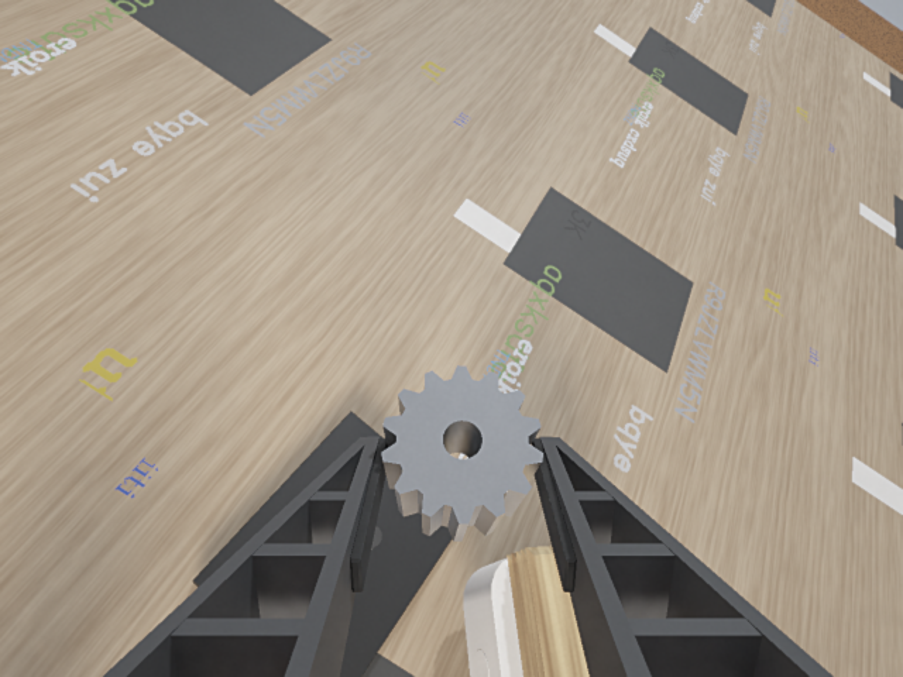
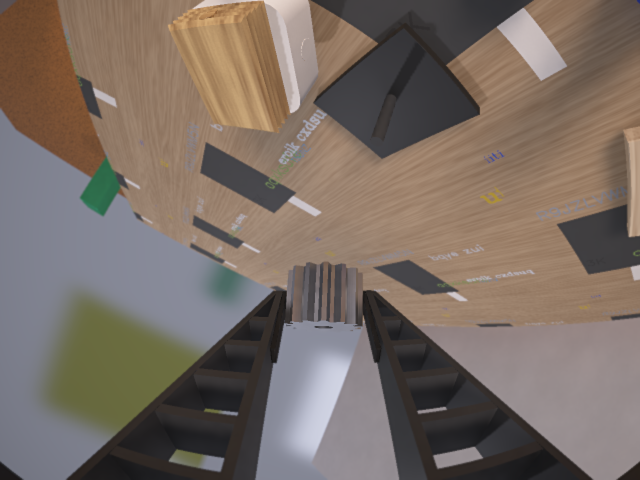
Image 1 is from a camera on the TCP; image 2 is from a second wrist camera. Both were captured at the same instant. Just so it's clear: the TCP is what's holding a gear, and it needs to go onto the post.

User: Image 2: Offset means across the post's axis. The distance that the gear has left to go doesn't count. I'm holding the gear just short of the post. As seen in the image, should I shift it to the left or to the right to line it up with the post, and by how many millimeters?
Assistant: To the right, 1.2 mm

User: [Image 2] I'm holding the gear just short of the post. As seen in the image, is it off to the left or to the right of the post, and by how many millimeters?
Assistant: To the left, 1.2 mm

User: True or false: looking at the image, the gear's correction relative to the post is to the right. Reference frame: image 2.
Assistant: True

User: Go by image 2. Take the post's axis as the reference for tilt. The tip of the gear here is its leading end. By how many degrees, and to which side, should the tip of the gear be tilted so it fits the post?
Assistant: 17° to the right

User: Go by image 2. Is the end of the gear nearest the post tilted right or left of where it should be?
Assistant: left

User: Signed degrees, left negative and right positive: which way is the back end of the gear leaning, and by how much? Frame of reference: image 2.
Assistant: +17°

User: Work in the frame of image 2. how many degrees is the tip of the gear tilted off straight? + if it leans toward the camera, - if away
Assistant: -4°

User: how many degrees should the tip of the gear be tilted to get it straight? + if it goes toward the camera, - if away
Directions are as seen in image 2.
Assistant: +4°
